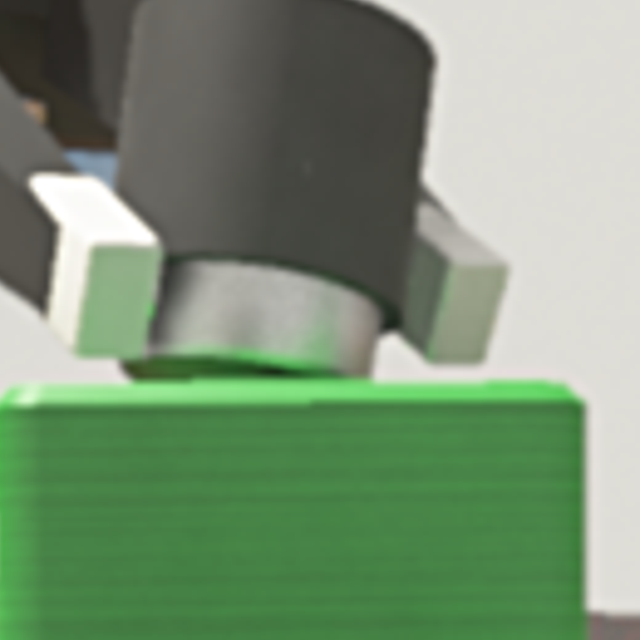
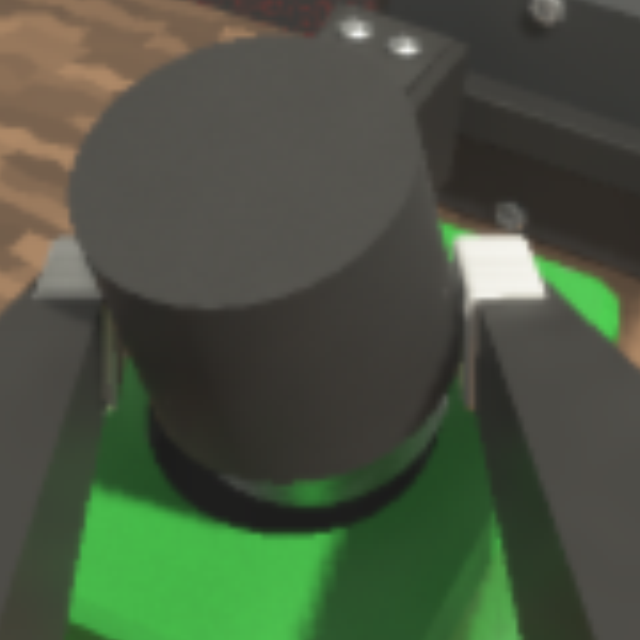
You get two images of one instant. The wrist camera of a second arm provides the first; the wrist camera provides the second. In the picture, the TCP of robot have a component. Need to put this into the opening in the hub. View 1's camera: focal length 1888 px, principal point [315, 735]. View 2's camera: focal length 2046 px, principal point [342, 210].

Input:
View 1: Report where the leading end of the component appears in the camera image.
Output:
[242, 387]

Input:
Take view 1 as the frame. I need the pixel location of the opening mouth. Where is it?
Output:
[272, 420]

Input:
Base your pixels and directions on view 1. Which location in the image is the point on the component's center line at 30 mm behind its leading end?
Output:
[281, 82]

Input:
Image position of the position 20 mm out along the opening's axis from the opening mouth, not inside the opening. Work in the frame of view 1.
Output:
[269, 210]

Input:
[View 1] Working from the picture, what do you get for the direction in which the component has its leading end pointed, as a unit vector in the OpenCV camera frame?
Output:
[-0.13, 0.99, -0.04]

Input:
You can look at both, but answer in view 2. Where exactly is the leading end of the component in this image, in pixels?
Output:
[321, 397]

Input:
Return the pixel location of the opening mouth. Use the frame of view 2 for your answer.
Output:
[293, 410]

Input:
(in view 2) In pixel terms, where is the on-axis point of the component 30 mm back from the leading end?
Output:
[251, 193]

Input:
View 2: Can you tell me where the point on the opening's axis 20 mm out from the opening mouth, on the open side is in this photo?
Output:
[284, 277]

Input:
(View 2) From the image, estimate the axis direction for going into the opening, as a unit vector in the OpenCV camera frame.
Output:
[0.02, 0.66, 0.75]

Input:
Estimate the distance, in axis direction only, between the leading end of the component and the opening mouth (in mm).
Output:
3 mm

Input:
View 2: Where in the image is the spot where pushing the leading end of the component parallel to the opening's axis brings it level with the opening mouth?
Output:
[322, 417]

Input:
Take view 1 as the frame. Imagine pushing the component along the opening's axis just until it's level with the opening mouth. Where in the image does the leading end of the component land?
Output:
[242, 419]

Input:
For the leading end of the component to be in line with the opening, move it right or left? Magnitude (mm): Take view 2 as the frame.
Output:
left, 3 mm

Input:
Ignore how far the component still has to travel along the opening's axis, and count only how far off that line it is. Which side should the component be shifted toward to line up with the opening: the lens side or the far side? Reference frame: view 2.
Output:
the far side

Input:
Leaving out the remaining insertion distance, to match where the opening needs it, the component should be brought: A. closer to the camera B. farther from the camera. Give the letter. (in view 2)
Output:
B

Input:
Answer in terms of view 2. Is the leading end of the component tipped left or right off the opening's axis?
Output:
right

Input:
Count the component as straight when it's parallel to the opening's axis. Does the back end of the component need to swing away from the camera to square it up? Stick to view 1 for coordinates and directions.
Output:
No

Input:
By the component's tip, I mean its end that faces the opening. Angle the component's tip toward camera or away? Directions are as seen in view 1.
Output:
away

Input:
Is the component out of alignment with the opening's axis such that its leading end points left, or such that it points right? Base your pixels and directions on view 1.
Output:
left

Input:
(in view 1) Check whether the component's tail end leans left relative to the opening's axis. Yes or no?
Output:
no
